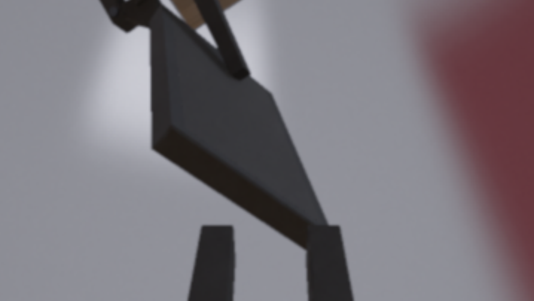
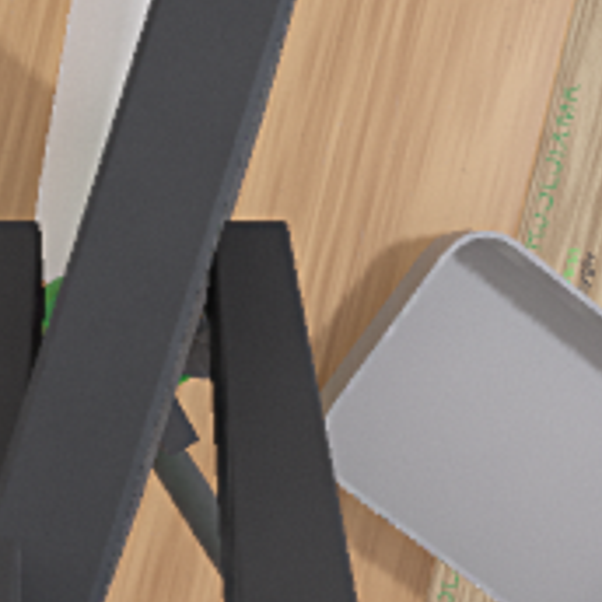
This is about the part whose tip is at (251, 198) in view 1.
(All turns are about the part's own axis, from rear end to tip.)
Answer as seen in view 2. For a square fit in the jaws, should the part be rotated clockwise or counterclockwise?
Counterclockwise
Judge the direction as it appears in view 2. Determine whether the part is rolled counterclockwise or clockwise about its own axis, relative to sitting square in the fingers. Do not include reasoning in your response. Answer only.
Clockwise
